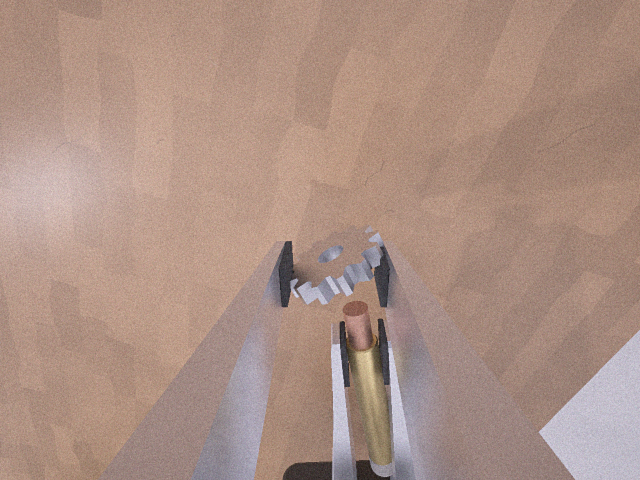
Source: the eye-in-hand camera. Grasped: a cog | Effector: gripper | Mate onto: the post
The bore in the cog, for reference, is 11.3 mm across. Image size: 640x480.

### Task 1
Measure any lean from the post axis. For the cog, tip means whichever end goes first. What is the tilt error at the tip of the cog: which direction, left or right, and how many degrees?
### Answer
Right, 17°
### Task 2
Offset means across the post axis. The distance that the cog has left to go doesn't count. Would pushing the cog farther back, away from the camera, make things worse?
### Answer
Yes
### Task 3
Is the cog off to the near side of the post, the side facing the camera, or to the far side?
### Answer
far
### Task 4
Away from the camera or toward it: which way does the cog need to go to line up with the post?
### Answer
toward
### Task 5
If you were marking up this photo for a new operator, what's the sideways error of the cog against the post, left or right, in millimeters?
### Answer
Left, 3 mm
